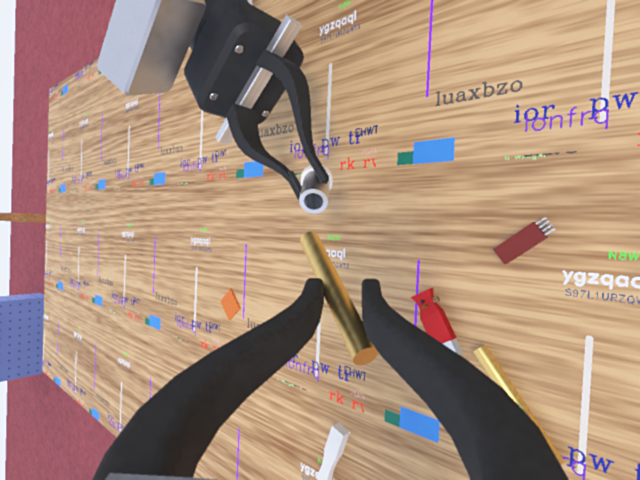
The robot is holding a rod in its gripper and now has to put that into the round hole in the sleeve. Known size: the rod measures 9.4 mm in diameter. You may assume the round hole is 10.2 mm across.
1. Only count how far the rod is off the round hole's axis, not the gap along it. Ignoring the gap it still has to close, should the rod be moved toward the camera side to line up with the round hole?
Yes
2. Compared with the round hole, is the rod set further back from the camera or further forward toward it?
Further back
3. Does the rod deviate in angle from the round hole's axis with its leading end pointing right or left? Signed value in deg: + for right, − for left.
-21.0
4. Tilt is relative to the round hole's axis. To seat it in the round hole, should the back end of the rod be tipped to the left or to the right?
left
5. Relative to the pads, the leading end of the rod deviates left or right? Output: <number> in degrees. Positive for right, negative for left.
-21.3
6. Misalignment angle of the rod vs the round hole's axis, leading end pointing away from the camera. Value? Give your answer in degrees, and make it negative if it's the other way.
3.9
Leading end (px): [309, 239]
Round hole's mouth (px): [313, 201]
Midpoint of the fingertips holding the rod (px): [342, 291]
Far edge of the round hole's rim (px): [312, 209]
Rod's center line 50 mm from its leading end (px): [345, 314]
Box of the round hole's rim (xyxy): [303, 193, 323, 209]
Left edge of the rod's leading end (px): [300, 239]
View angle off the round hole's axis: 33.0 degrees
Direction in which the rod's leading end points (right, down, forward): [-0.30, -0.58, 0.76]
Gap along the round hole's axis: 22.4 mm
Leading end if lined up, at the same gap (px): [309, 227]
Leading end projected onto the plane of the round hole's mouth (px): [313, 213]
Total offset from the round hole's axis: 7.3 mm
